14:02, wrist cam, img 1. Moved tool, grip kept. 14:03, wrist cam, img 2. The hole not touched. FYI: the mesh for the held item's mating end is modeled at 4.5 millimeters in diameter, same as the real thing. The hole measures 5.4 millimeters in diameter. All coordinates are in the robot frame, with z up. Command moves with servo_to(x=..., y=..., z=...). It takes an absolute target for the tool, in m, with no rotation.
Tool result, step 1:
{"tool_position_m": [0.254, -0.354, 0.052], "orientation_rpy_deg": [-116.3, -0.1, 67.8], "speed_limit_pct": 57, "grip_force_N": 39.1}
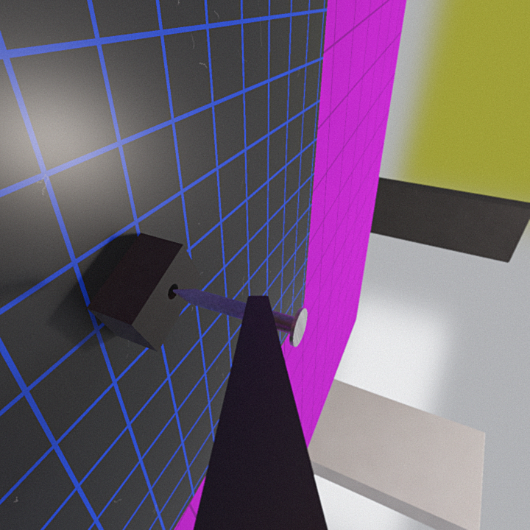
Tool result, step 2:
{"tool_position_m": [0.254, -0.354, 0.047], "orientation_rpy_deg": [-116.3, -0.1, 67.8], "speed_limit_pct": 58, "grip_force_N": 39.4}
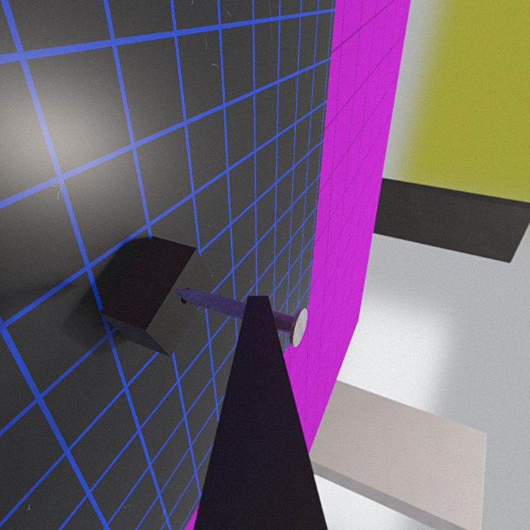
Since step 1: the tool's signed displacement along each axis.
[0.000, 0.000, -0.005]
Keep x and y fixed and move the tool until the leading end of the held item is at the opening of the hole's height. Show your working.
Now at [0.254, -0.354, 0.047]
Move by [0.000, 0.000, -0.003]
x: 0.254 + 0.000 = 0.254
y: -0.354 + 0.000 = -0.354
z: 0.047 - 0.003 = 0.044
Final answer: servo_to(x=0.254, y=-0.354, z=0.044)
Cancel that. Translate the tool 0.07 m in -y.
servo_to(x=0.254, y=-0.424, z=0.047)
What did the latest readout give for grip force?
39.4 N
